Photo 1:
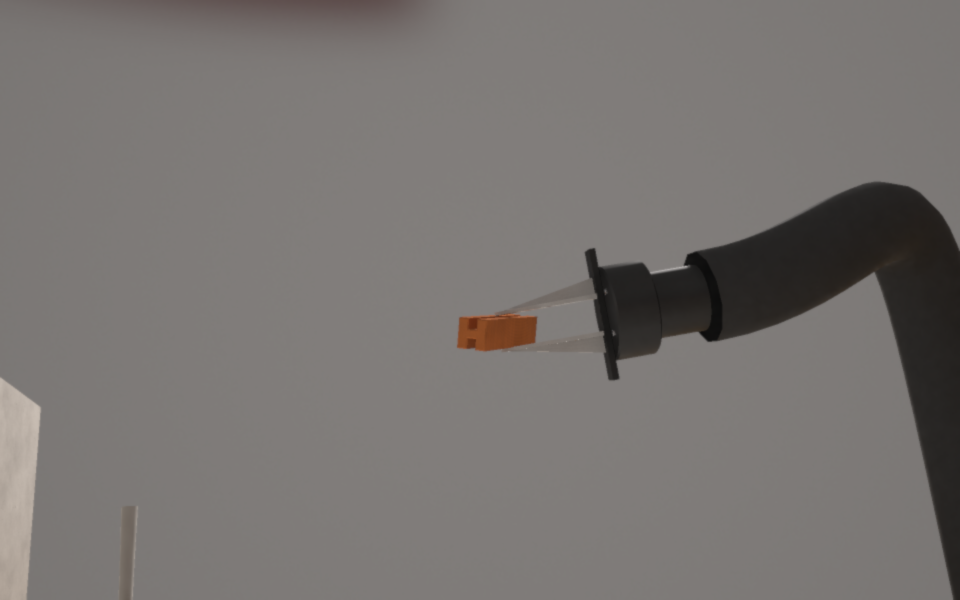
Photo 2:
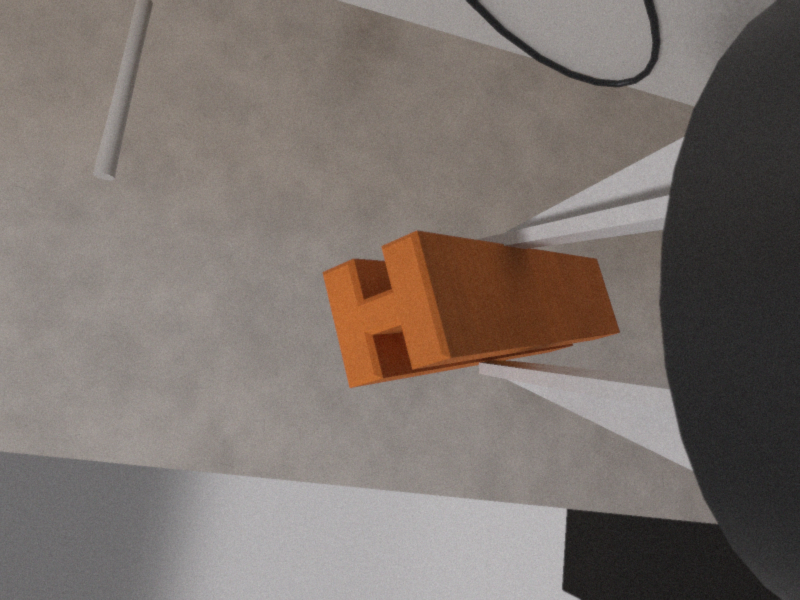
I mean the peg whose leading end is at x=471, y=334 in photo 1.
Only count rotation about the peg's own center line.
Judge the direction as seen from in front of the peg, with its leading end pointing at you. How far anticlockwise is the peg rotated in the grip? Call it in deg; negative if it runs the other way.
-16
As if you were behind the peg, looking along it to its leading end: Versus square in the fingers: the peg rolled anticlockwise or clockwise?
Anticlockwise
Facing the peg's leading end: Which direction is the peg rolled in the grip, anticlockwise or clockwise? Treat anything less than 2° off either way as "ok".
Clockwise
